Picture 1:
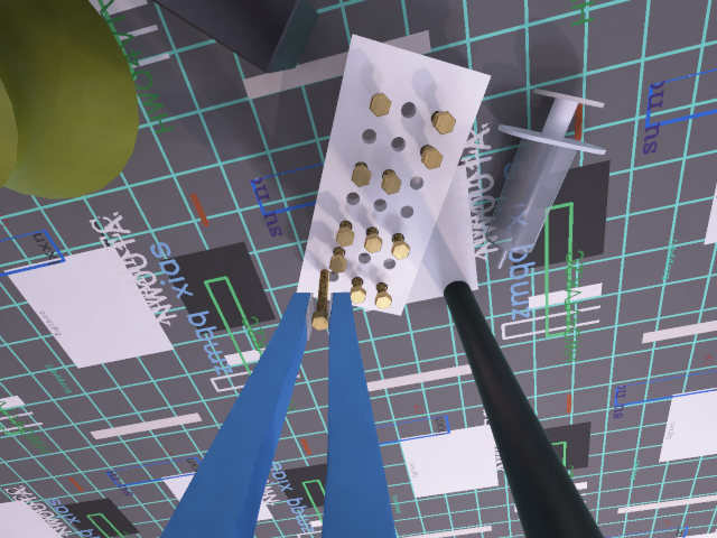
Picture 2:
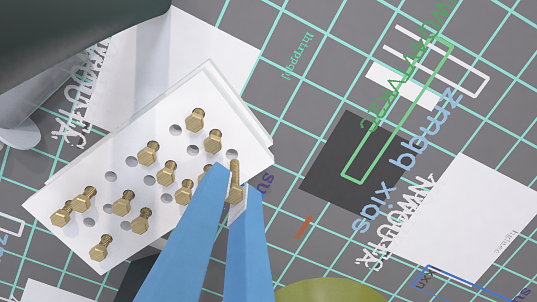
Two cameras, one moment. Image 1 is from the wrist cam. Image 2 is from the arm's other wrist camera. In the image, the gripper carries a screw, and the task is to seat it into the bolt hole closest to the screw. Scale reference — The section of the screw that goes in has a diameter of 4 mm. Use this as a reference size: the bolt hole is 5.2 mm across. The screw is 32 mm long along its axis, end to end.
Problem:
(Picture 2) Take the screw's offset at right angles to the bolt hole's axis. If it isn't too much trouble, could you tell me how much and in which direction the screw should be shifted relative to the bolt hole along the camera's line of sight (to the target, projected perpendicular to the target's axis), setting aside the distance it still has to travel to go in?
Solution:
3.4 mm toward the camera
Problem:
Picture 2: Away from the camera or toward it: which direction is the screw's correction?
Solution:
Toward the camera.
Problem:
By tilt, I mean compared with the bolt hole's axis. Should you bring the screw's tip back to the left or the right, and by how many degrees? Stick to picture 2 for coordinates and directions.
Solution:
The right, 2°
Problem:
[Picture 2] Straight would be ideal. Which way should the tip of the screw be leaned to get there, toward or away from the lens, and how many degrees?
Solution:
Toward the lens, 5°
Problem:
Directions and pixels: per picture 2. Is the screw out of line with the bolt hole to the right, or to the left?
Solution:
right
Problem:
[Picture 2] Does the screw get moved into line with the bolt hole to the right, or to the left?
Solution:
left
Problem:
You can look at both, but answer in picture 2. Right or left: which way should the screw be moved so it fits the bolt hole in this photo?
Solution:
left
